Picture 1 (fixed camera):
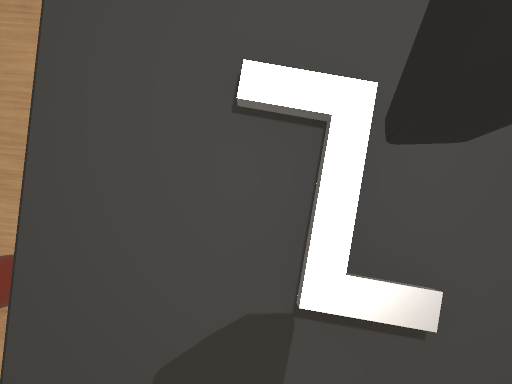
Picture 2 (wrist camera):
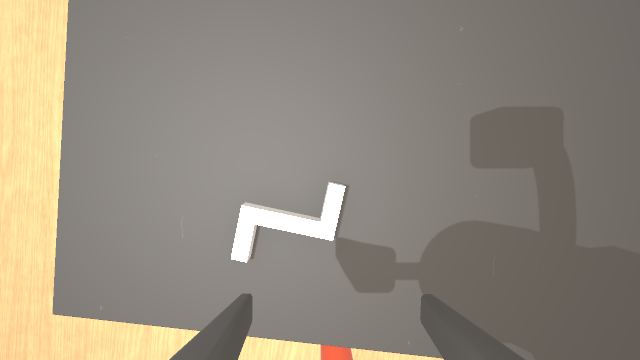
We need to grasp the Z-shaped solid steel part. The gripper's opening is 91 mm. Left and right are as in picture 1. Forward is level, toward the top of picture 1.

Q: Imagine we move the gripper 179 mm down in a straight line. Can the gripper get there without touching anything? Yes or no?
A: No
